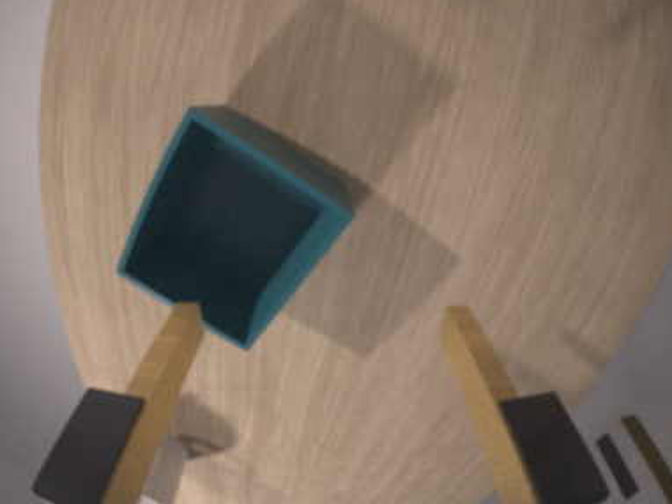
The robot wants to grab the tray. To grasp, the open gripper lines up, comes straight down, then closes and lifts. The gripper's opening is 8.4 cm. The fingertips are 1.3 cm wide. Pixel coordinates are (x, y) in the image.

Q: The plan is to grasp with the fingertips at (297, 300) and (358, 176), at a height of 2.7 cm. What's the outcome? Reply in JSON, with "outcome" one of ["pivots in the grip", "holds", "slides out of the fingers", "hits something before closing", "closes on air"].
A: {"outcome": "slides out of the fingers"}
